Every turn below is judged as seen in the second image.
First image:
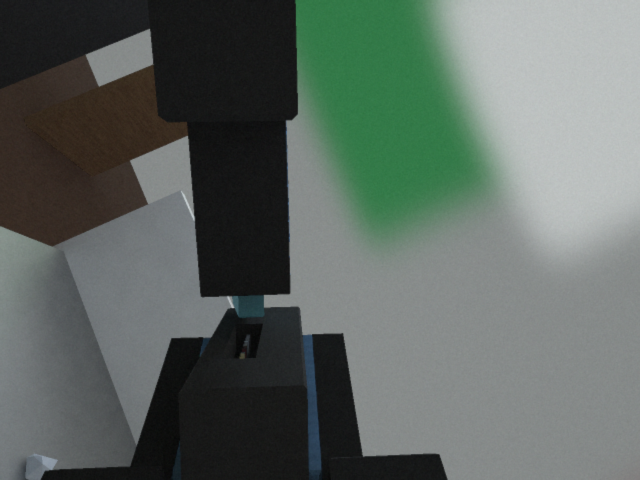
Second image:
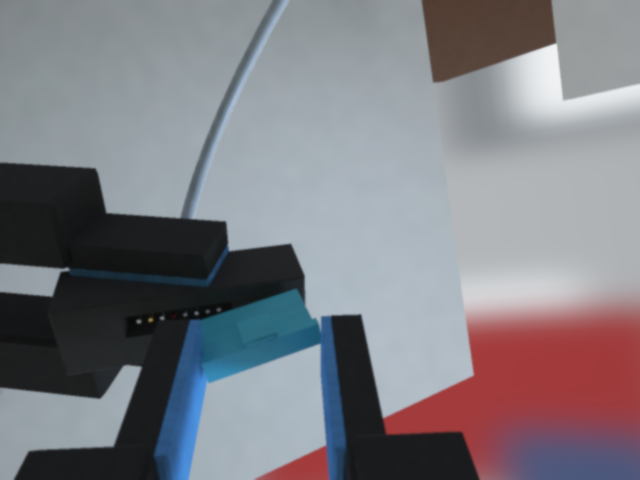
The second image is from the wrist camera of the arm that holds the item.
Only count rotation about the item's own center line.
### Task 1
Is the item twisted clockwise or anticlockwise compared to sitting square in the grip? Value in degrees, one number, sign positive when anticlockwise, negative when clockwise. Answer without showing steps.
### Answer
9
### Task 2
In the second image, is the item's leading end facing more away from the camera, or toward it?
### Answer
away
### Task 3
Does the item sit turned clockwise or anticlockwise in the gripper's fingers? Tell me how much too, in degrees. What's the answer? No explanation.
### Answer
anticlockwise, 9 degrees
